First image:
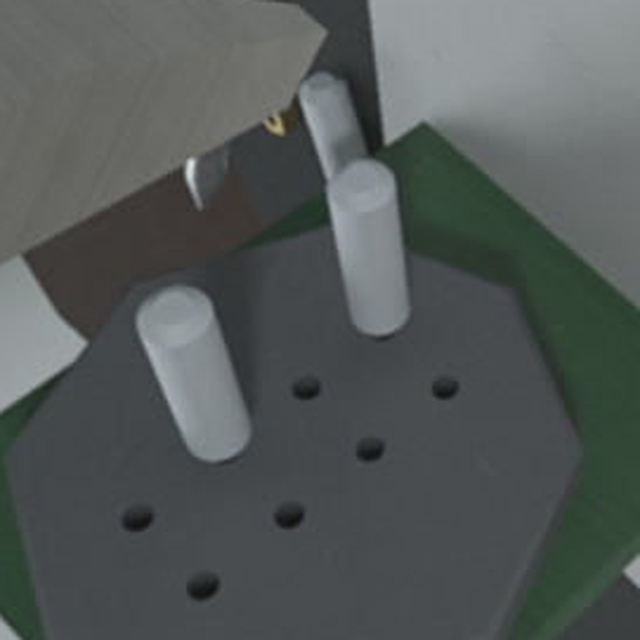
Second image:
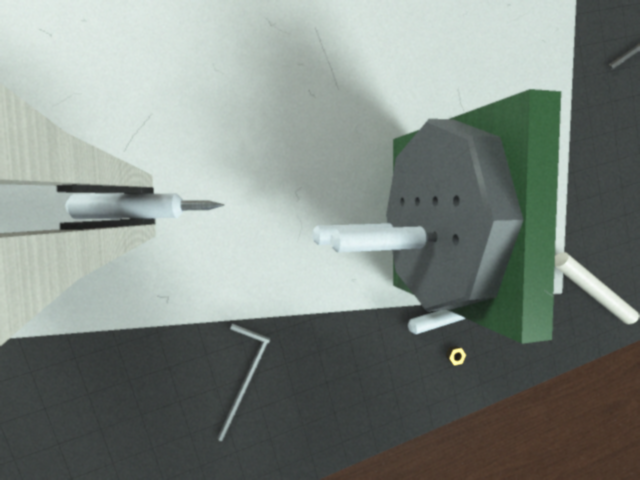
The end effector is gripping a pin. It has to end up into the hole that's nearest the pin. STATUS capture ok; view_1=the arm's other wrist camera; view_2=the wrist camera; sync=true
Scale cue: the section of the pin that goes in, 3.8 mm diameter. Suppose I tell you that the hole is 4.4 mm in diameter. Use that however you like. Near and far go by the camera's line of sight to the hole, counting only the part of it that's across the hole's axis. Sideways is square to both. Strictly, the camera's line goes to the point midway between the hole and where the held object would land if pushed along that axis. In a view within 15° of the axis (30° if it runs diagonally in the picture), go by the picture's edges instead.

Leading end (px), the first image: (202, 207)
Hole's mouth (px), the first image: (289, 515)
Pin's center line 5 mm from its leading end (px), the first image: (205, 175)
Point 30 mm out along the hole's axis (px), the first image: (262, 431)
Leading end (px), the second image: (224, 204)
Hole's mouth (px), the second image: (435, 201)
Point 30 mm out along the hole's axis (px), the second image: (367, 202)
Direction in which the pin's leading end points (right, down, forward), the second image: [1.00, -0.01, 0.01]
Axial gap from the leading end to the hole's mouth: 84.9 mm
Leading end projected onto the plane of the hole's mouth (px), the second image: (433, 201)
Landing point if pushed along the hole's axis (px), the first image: (295, 509)

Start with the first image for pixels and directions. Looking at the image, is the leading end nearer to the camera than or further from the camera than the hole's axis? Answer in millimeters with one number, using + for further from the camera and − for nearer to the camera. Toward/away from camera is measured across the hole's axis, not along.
0.5

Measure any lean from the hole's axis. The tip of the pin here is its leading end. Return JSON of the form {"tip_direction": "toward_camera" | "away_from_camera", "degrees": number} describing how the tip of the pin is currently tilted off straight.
{"tip_direction": "toward_camera", "degrees": 6}

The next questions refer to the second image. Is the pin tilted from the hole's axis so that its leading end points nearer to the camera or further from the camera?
Nearer
